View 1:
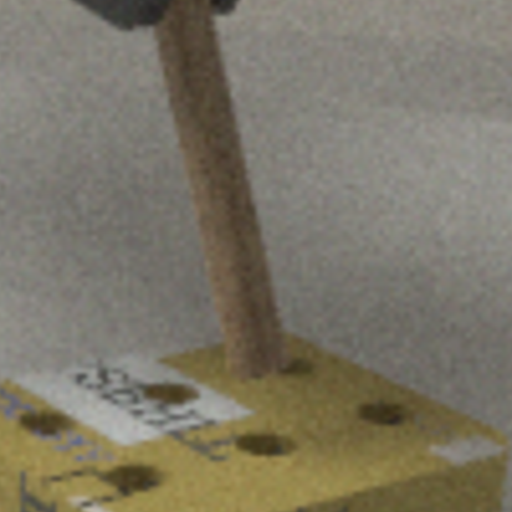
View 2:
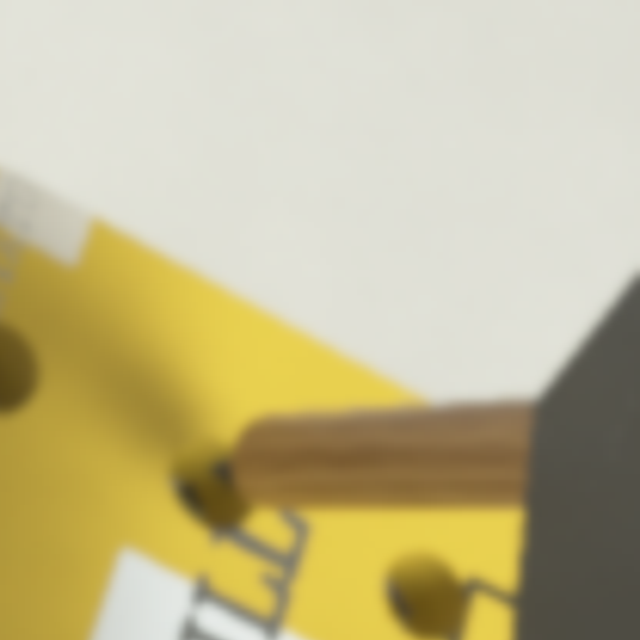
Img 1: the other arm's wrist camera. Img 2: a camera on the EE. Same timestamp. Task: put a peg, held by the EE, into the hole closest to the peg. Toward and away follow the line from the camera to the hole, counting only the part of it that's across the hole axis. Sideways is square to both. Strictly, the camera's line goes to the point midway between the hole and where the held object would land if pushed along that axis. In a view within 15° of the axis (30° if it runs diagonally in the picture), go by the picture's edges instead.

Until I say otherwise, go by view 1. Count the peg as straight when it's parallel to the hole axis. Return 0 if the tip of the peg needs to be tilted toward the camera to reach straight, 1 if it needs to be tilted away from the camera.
1

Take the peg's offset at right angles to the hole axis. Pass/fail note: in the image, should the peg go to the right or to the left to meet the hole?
To the right

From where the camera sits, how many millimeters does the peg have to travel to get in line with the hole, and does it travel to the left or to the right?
1 mm, to the right

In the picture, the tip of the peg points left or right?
right

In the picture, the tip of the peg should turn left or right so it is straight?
left

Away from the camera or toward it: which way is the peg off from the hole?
away

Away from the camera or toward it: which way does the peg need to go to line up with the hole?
toward

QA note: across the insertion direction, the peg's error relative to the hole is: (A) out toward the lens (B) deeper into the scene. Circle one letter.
B
